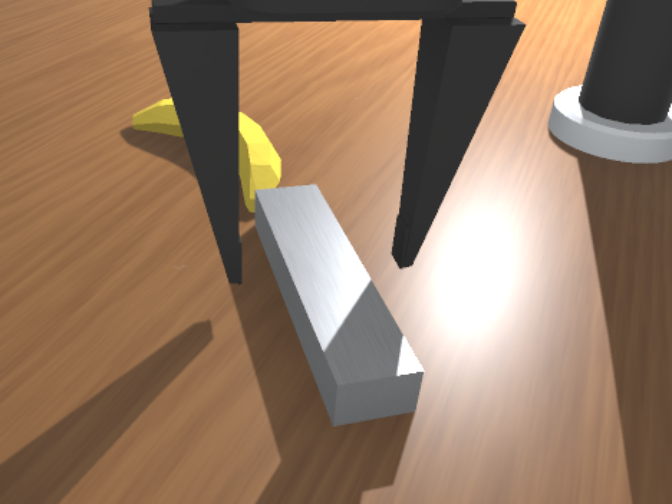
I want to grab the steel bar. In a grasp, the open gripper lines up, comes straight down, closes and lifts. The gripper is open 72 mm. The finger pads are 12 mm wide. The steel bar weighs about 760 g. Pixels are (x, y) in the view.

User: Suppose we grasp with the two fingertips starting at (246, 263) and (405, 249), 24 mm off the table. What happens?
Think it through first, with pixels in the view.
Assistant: Way in: clear.
Between the pads: nothing. They close 2 mm short of it.
Answer: The fingers miss it, and close on air.
